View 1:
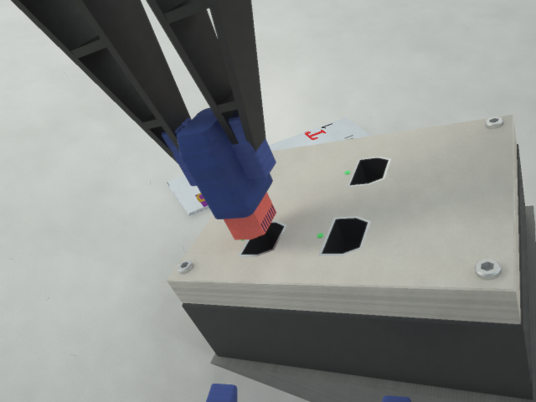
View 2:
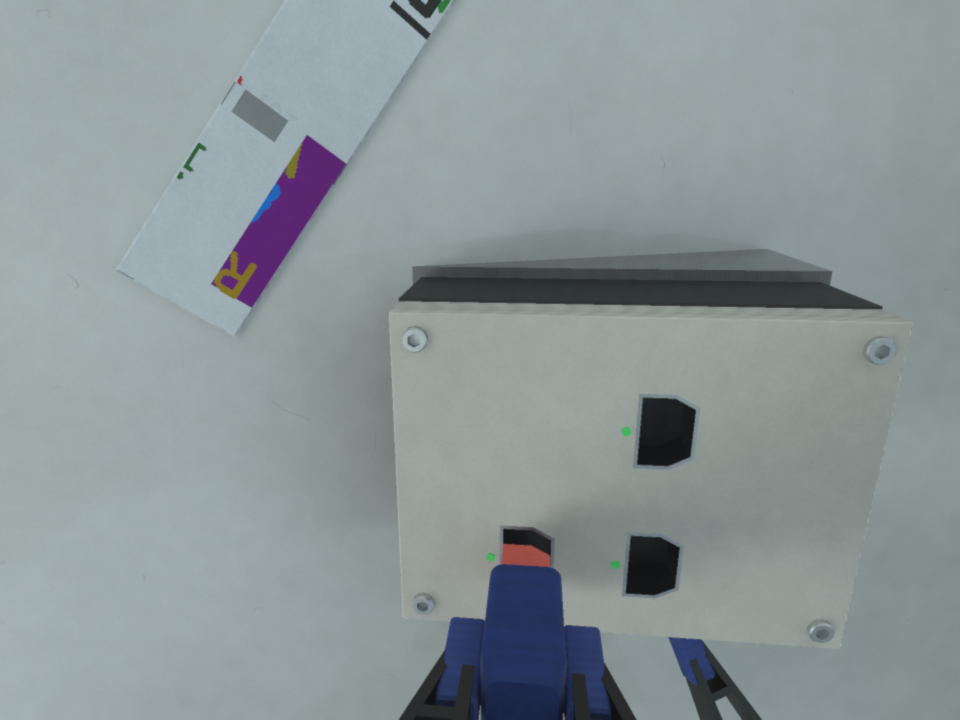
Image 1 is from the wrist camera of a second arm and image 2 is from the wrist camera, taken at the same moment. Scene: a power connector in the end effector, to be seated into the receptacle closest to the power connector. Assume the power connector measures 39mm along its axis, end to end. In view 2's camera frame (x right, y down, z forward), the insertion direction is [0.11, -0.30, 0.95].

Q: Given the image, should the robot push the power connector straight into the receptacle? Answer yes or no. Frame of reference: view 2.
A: Yes. It's lined up and straight, so push it straight in.
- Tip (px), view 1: (257, 224)
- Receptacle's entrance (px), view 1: (264, 238)
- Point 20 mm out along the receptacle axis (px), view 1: (239, 189)
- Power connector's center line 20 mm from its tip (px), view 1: (232, 174)
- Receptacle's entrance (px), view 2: (526, 558)
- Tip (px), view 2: (525, 573)
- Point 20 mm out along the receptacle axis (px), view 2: (525, 619)
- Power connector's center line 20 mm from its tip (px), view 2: (523, 638)
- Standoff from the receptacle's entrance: 5.7 mm
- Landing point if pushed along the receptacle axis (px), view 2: (526, 557)
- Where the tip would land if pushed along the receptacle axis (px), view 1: (264, 237)
